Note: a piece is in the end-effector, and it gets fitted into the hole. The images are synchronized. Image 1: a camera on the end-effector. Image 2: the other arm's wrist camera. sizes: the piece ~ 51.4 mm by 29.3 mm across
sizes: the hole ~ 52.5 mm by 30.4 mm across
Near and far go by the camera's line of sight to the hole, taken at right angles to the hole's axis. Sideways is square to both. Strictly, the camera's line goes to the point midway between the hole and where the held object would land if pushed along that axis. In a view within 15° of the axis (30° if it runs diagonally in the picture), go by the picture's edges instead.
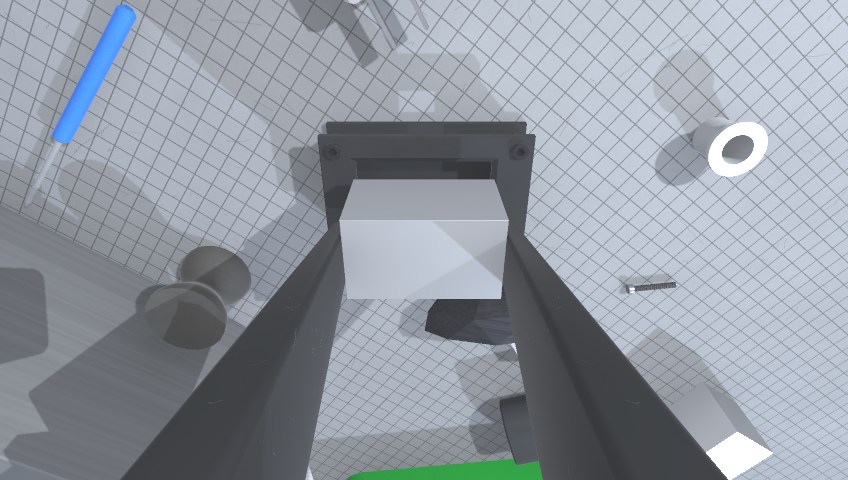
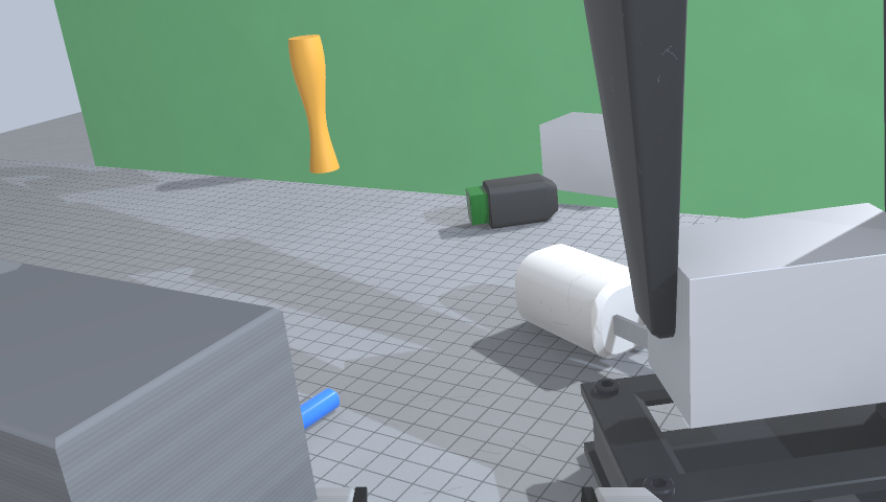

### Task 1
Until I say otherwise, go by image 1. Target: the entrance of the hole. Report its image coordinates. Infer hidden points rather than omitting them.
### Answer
x=423, y=199
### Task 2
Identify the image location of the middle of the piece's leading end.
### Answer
x=423, y=215
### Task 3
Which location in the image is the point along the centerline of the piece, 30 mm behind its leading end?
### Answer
x=423, y=256
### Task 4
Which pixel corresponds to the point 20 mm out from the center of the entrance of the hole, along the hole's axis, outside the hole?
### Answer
x=423, y=222
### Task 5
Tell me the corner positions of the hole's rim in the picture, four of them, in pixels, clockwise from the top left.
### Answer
x=355, y=163, x=492, y=163, x=487, y=233, x=360, y=233
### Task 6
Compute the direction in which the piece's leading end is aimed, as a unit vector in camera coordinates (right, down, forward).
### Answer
[0.00, -0.49, 0.87]
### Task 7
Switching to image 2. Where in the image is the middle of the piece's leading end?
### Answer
x=781, y=378
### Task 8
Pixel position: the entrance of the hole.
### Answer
x=776, y=413
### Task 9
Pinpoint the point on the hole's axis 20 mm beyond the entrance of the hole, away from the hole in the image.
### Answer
x=778, y=334
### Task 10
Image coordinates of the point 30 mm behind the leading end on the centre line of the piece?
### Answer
x=785, y=252
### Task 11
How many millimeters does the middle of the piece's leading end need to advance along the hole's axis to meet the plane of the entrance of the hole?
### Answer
10 mm
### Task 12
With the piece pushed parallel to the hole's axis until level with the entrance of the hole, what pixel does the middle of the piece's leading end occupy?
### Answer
x=780, y=418
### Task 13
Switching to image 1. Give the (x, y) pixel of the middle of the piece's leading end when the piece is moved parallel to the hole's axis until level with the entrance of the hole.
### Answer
x=423, y=204
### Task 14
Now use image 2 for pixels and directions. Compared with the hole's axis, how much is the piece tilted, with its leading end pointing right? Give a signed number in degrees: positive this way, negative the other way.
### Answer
0
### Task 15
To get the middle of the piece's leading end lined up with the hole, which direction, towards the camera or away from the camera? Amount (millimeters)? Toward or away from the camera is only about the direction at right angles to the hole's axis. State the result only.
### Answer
Away, 2 mm
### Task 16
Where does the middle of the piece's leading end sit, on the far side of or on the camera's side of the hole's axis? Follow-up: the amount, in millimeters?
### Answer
Camera's side, 2 mm
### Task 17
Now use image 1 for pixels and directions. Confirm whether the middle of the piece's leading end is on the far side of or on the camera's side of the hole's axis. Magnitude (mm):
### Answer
Far side, 2 mm
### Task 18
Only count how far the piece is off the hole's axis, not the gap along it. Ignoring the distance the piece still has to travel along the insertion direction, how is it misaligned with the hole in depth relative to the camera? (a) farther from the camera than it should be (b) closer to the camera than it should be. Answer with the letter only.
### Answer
a
